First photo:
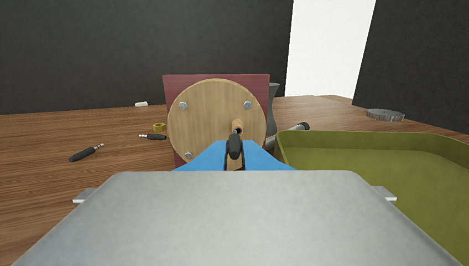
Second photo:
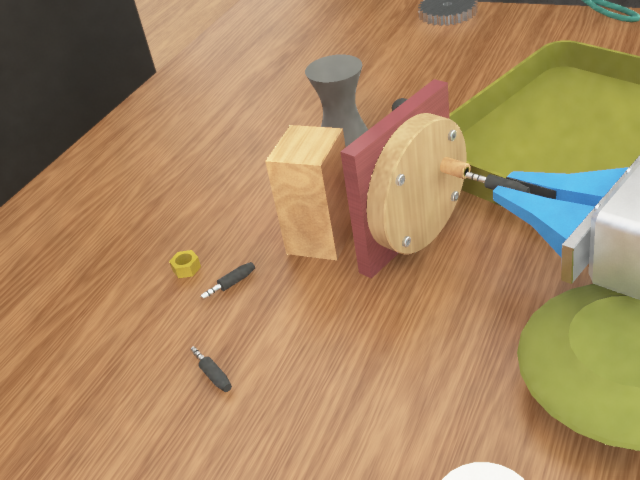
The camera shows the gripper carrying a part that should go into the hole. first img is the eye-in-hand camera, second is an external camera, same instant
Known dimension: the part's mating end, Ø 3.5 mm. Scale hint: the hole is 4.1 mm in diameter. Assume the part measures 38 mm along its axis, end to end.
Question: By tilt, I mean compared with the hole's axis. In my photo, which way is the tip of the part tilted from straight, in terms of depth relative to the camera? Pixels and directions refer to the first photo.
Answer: Away from the camera
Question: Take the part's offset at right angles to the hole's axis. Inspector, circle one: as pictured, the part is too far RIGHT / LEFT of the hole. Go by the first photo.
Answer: Left
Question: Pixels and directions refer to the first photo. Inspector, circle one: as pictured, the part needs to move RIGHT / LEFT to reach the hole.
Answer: Right
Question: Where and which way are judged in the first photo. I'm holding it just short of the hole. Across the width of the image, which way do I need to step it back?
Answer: To the right.
